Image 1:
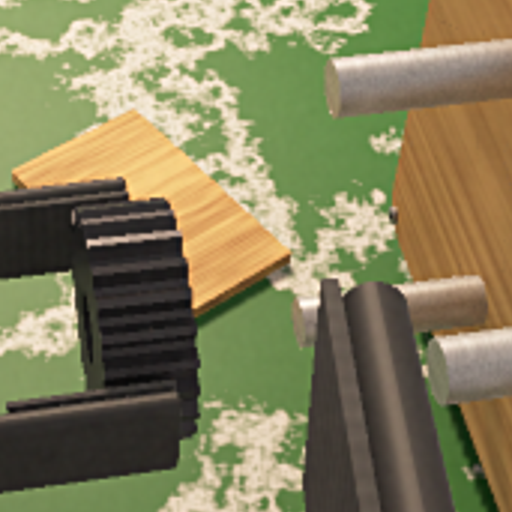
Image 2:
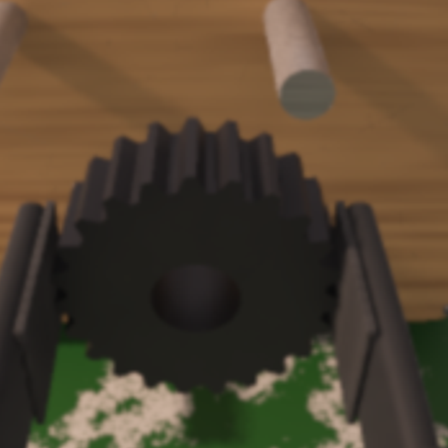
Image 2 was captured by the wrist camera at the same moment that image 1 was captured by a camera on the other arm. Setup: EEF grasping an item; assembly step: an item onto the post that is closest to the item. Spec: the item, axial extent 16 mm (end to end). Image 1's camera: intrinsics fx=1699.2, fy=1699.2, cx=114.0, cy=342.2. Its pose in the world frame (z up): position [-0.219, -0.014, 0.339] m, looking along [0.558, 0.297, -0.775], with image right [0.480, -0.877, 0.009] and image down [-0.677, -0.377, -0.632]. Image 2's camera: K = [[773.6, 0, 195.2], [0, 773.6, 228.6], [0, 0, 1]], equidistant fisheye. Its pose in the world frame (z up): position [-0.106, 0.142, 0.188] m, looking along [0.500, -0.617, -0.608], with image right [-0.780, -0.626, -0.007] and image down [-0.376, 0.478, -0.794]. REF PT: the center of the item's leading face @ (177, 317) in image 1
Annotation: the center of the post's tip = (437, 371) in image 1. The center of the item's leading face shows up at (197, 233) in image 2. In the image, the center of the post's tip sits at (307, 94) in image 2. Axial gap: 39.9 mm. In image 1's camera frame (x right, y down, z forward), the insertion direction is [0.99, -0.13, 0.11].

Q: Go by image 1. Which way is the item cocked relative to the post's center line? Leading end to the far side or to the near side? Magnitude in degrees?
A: 0°
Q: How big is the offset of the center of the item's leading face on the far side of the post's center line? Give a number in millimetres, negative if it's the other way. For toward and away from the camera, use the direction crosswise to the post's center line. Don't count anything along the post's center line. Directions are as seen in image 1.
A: 16.7
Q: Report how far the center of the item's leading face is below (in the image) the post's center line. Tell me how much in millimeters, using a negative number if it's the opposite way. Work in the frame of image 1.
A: -14.9
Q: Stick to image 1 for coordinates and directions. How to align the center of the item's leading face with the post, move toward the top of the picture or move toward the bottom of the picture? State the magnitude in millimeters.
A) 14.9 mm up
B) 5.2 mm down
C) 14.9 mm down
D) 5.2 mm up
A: C
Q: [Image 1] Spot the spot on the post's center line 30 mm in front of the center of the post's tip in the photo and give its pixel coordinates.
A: (262, 394)
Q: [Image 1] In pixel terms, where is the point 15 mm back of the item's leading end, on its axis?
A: (92, 327)
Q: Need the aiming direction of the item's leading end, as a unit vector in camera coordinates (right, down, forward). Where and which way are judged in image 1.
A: [0.99, -0.12, 0.11]
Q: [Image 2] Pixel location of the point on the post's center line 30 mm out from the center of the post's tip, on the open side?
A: (327, 177)
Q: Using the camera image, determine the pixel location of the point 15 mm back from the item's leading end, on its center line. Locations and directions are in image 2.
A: (195, 296)
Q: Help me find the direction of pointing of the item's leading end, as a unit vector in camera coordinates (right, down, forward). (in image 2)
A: [0.02, -0.61, 0.79]
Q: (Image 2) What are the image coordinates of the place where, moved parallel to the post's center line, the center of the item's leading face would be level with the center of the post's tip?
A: (197, 112)
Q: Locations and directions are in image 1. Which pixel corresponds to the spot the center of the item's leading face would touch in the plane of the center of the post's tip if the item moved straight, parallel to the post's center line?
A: (398, 289)
